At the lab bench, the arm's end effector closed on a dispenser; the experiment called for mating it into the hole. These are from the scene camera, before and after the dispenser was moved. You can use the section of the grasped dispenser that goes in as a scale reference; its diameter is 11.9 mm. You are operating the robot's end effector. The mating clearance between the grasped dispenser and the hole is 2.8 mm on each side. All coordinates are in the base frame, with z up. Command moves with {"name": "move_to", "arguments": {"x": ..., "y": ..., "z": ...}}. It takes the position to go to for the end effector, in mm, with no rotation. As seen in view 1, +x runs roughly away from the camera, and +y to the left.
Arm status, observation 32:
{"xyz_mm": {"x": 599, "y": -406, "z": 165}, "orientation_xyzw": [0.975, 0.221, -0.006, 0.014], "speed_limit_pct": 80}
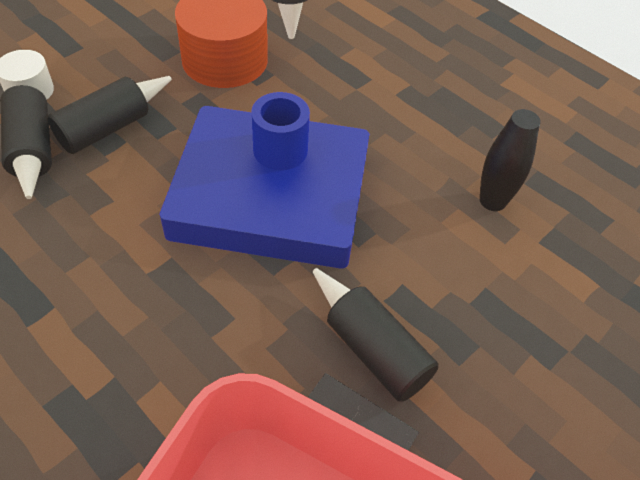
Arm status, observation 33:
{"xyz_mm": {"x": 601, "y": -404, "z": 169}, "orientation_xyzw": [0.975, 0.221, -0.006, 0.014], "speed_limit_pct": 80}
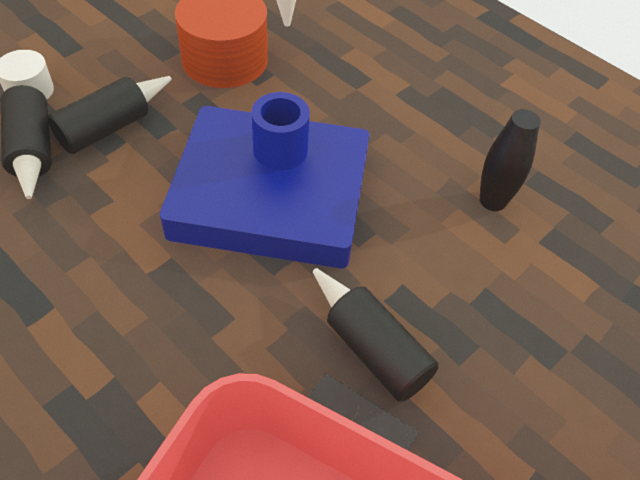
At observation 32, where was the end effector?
{"x": 599, "y": -406, "z": 165}

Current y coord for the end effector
-404
